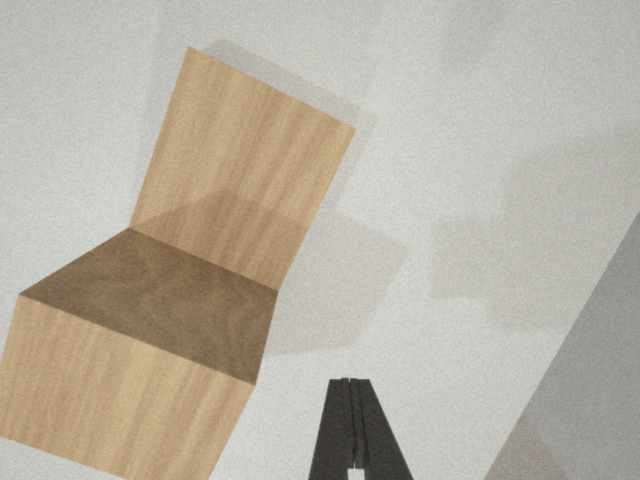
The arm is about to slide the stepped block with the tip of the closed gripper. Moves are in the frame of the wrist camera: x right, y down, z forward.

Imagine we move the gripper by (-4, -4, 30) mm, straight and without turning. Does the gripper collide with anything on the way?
No.
